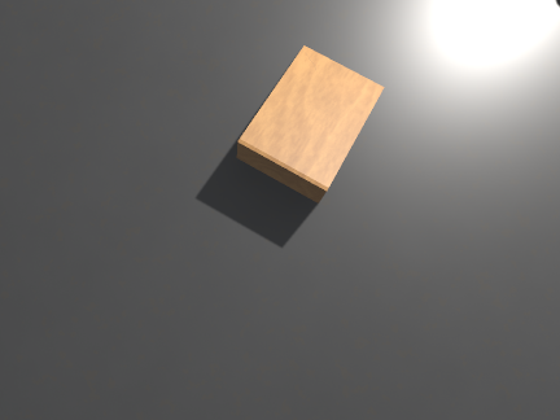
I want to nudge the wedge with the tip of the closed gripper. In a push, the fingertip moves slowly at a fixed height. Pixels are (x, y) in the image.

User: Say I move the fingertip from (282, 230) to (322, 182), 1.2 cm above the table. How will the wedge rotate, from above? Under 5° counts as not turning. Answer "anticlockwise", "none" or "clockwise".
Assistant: anticlockwise
